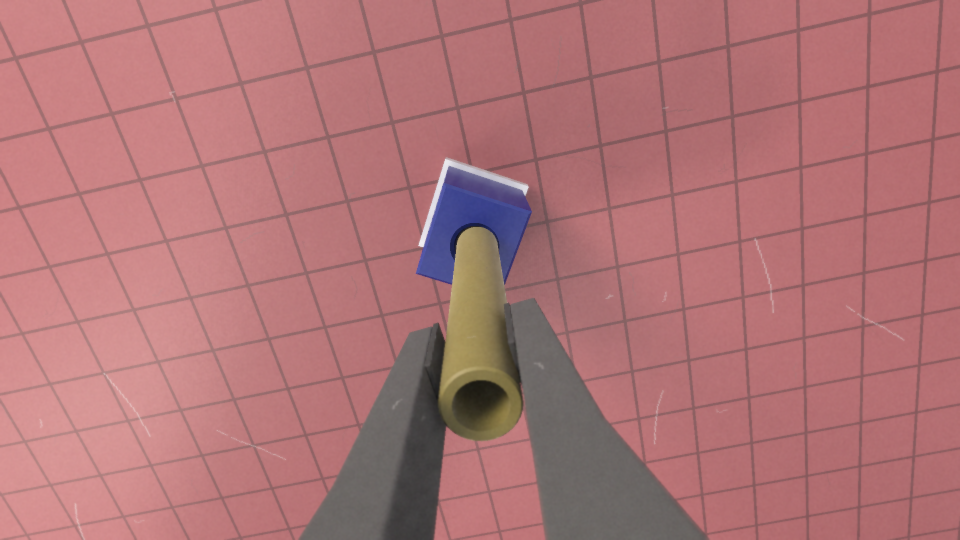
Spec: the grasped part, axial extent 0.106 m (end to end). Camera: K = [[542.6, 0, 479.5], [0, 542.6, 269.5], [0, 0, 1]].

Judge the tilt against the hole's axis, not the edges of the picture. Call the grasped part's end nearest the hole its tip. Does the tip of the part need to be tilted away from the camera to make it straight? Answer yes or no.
no
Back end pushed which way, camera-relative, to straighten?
Away from the camera.
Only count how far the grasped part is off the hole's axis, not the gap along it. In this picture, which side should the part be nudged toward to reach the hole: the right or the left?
It should be nudged toward the left.
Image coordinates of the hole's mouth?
(474, 246)
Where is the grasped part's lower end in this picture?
(477, 246)
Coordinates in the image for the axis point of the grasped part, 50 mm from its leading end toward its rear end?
(478, 294)
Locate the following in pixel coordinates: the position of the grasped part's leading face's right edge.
(497, 246)
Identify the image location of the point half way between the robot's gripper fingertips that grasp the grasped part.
(480, 340)
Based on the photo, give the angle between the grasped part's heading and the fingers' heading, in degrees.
1.0 degrees
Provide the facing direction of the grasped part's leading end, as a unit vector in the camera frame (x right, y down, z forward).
[-0.01, -0.30, 0.95]
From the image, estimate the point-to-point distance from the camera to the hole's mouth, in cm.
19.5 cm
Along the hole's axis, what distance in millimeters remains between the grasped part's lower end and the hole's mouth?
0.4 mm
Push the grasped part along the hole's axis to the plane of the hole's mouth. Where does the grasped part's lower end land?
(477, 246)
